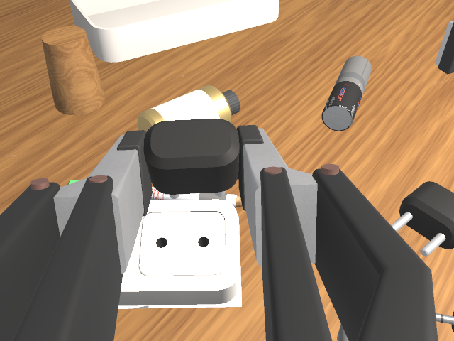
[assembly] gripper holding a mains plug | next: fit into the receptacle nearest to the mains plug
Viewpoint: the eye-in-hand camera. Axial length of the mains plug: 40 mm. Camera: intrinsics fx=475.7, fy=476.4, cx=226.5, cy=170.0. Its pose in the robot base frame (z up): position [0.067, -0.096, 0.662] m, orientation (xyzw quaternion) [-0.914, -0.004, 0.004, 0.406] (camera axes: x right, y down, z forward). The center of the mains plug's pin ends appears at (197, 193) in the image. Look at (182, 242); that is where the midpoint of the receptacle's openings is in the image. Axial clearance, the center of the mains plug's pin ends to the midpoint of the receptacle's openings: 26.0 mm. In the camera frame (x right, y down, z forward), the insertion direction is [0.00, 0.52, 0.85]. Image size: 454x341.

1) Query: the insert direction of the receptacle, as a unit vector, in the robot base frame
[-0.01, 0.29, -0.96]

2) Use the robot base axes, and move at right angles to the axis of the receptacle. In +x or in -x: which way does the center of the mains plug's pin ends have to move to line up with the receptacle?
-x

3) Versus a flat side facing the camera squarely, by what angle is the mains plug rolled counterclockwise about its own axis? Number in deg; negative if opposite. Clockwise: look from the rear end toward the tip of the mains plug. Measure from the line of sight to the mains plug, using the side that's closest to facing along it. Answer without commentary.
-4

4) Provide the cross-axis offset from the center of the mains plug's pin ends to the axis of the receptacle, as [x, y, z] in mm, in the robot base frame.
[-7.6, -10.5, -3.1]

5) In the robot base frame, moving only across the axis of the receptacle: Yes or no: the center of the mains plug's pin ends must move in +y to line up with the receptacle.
No

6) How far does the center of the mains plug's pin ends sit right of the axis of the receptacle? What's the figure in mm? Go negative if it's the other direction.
9.4

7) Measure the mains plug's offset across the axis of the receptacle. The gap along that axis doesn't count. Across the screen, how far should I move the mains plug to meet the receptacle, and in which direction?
9.4 mm to the left

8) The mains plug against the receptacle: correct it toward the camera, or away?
toward the camera

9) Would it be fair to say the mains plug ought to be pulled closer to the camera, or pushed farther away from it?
pulled

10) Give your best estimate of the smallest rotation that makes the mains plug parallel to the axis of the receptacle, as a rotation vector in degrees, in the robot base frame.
[0, 0, 0]

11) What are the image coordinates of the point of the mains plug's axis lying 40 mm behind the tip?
(191, 138)

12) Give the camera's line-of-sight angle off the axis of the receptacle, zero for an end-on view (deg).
23°

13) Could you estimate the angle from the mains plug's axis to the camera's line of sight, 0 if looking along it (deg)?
29°

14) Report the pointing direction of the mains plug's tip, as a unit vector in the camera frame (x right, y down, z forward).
[0.00, 0.52, 0.85]

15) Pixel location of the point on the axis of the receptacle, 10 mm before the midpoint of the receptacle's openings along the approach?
(180, 233)

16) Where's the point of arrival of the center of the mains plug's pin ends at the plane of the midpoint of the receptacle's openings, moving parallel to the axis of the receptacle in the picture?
(200, 220)

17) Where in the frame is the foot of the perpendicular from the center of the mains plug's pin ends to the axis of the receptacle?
(177, 217)
